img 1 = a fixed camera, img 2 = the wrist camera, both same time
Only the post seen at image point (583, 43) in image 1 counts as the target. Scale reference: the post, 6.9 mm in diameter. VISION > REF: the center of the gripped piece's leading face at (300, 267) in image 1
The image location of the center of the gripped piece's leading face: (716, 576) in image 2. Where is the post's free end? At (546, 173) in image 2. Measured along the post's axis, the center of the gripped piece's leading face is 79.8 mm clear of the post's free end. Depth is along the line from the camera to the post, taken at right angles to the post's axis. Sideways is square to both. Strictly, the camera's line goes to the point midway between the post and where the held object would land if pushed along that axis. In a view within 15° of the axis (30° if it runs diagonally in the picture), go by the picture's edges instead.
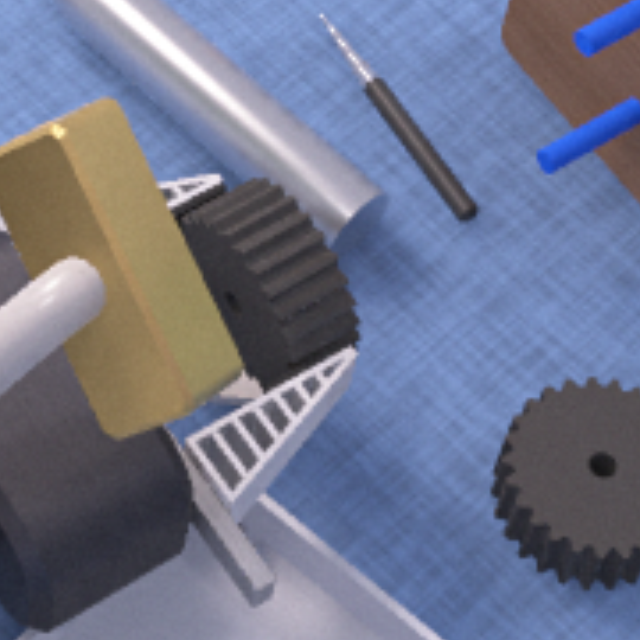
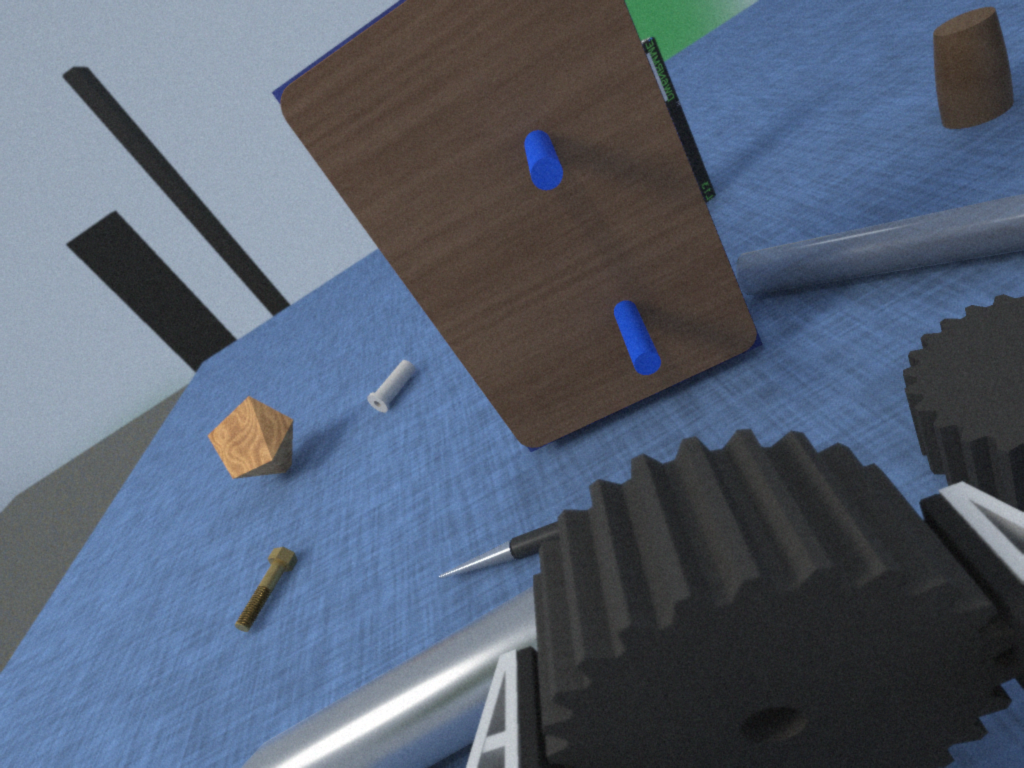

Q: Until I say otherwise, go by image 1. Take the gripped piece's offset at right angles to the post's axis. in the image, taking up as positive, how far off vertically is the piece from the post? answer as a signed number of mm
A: -13.9 mm
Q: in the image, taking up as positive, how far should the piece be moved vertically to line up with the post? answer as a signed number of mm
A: +13.9 mm
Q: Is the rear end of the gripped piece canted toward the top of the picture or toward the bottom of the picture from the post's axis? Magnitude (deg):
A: 0.0 deg
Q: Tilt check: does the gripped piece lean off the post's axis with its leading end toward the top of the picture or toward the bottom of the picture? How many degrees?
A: 0.0 deg
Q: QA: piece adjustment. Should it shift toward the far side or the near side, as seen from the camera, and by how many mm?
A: Near side, 36.5 mm
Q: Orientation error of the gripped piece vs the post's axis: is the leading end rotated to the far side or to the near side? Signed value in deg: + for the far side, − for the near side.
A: 0.0
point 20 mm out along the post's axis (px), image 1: (519, 79)
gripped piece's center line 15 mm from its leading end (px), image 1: (251, 294)
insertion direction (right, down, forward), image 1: [0.84, -0.43, 0.34]
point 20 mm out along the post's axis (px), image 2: (554, 199)
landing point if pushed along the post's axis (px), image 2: (616, 317)
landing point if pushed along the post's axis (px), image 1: (551, 125)
